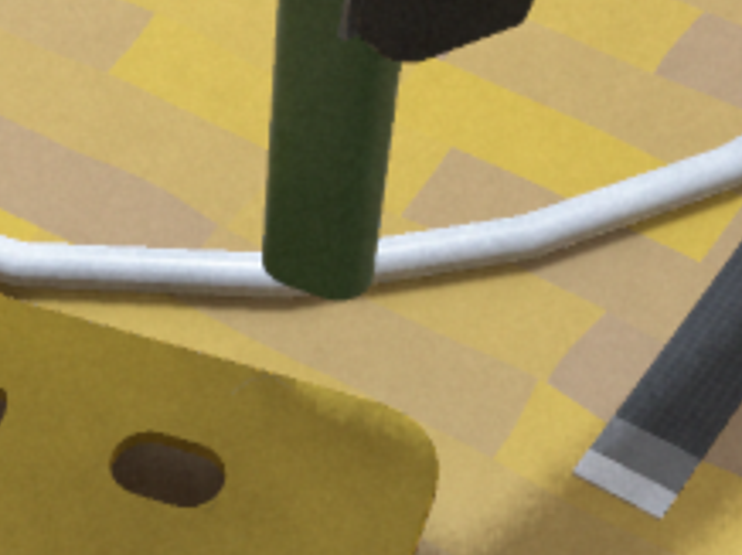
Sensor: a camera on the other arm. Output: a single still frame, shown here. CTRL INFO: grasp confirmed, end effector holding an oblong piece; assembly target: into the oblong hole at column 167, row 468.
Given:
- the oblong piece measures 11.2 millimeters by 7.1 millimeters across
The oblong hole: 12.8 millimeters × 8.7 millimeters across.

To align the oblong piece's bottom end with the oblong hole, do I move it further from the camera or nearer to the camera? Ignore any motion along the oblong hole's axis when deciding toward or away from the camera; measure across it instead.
Nearer
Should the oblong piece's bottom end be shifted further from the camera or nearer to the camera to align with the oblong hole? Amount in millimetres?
5.3 mm nearer
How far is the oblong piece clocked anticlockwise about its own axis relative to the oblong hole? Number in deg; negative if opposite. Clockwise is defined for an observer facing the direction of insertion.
-4
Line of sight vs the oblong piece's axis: 42 degrees
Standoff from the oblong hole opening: 27.5 mm
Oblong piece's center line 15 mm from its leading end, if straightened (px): (328, 156)
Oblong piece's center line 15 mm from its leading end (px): (328, 156)
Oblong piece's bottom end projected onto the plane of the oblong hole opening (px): (301, 435)
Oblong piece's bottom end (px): (317, 266)
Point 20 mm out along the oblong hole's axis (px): (168, 350)
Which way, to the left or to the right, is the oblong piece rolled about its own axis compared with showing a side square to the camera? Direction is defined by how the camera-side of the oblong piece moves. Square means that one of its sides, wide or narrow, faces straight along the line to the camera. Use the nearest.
Left
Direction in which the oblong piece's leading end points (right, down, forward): [0.02, 0.57, 0.82]
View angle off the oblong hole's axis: 36 degrees
